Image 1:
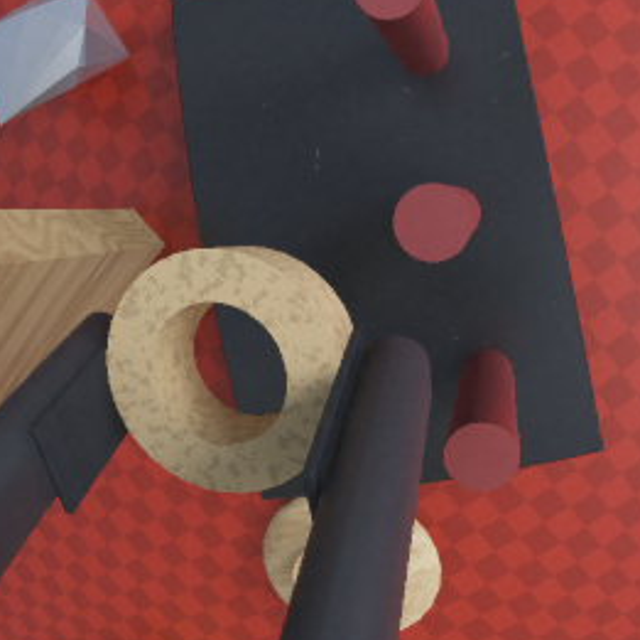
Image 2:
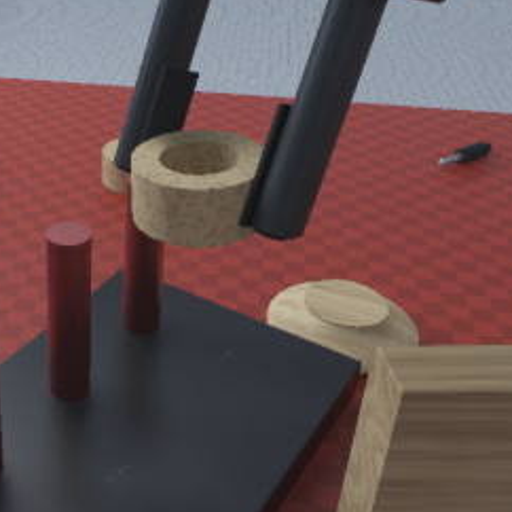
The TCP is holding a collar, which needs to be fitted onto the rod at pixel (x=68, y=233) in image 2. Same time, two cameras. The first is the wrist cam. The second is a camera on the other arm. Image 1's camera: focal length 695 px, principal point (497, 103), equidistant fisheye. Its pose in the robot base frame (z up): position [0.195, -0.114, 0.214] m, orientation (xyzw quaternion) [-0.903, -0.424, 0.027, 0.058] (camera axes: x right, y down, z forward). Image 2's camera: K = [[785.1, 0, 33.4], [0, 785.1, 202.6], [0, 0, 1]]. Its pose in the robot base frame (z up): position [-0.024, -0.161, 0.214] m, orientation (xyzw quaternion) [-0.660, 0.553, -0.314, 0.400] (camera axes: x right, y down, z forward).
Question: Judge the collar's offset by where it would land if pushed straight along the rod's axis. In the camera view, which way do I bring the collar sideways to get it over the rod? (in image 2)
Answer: To the left
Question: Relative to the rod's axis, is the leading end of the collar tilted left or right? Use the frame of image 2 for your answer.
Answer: Right
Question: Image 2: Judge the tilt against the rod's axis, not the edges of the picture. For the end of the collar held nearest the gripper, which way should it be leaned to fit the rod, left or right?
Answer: right
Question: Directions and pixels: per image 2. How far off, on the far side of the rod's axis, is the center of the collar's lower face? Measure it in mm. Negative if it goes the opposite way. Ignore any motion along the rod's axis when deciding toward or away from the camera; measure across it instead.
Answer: -4.2
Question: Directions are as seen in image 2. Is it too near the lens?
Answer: Yes
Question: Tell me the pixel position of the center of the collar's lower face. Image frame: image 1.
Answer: (251, 354)
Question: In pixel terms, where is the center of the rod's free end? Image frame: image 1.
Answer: (432, 222)
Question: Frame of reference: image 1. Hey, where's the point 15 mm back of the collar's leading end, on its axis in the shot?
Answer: (224, 370)
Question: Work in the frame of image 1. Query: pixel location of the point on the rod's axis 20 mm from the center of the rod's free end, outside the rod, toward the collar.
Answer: (420, 227)
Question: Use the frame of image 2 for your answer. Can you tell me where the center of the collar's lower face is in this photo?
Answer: (198, 213)
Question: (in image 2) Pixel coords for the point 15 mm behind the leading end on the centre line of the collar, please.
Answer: (198, 169)
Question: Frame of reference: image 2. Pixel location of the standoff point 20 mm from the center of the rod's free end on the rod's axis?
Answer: (68, 178)
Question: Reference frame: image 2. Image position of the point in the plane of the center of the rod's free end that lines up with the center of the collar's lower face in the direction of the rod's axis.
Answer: (195, 245)
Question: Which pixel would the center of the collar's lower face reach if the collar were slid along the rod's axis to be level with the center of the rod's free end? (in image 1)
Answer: (271, 342)
